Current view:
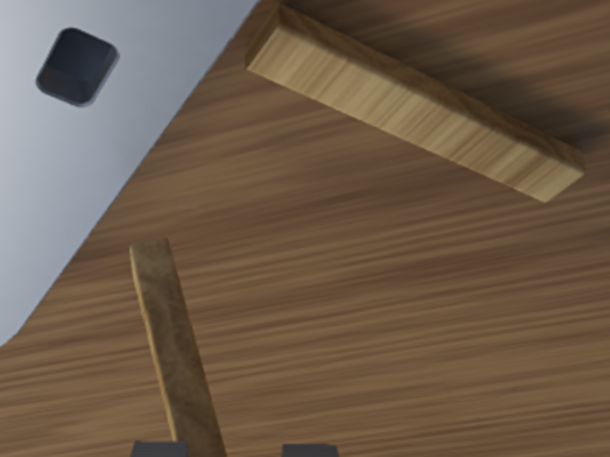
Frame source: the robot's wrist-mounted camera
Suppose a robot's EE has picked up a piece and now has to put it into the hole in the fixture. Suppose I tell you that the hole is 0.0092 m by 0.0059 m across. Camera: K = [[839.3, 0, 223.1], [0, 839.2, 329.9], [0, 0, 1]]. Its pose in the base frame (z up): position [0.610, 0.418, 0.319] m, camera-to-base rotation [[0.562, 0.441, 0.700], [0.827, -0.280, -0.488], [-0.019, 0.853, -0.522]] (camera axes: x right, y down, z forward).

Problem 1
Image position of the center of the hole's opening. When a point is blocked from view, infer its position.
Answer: (76, 69)
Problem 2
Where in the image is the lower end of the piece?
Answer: (150, 258)
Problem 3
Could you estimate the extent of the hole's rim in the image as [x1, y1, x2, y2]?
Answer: [34, 25, 121, 108]
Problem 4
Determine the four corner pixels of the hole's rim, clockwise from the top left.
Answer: (65, 25), (121, 50), (86, 108), (34, 87)
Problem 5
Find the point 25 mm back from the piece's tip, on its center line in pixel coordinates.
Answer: (198, 446)
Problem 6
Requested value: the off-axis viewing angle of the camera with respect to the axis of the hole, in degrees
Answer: 42 deg
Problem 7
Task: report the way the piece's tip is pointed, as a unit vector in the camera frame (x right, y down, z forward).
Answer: [-0.25, -0.87, 0.43]
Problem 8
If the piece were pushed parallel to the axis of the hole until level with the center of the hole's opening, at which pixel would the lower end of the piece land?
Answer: (154, 214)
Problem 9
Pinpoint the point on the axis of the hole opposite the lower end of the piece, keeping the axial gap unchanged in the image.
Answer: (68, 118)
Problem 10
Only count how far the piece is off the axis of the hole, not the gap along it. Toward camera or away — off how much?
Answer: 22 mm away from the camera.
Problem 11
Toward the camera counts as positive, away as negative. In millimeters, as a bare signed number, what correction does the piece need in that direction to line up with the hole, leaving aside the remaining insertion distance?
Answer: 22
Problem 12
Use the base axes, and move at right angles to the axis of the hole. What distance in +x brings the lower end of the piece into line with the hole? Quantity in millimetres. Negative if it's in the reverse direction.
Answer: -23
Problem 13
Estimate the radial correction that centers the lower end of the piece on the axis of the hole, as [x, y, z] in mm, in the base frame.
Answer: [-22.9, 7.8, 0.0]
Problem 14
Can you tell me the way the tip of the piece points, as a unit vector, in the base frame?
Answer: [-0.22, -0.18, -0.96]
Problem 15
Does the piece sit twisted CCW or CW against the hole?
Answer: It sits twisted 29° CCW.
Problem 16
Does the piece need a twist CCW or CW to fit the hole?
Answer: It needs a 29° twist CW.
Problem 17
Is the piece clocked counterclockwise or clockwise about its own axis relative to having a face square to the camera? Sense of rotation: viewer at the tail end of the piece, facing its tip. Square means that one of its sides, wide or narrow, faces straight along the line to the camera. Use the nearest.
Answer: Clockwise
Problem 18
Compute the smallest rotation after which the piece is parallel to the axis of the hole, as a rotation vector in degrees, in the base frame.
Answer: [10, -13, 0]
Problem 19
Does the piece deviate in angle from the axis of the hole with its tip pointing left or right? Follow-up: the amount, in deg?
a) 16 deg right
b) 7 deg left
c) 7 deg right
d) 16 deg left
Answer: d
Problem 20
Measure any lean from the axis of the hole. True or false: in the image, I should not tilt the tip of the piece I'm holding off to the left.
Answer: True
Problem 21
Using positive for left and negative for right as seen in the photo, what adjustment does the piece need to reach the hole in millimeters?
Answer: +11 mm
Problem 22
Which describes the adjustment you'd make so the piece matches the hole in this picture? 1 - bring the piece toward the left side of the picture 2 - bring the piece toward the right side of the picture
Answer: 1
